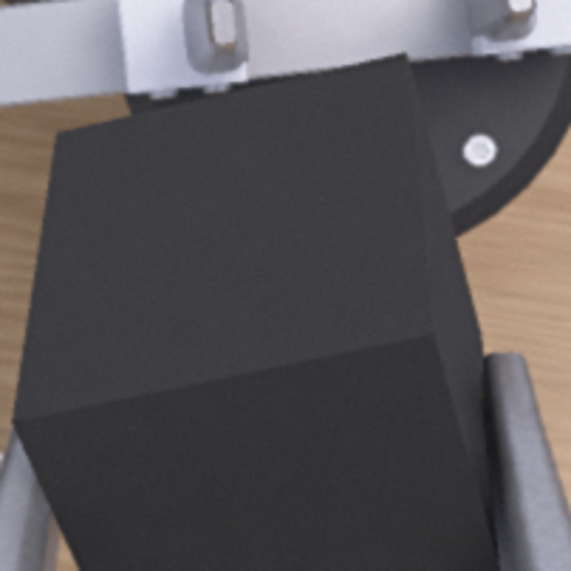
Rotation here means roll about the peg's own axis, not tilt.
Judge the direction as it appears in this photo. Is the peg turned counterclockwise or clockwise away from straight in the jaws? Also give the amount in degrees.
Counterclockwise, 15.0°
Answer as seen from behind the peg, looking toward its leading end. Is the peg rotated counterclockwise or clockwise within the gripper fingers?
Counterclockwise
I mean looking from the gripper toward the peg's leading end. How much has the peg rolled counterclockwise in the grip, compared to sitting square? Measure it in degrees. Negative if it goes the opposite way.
15.0
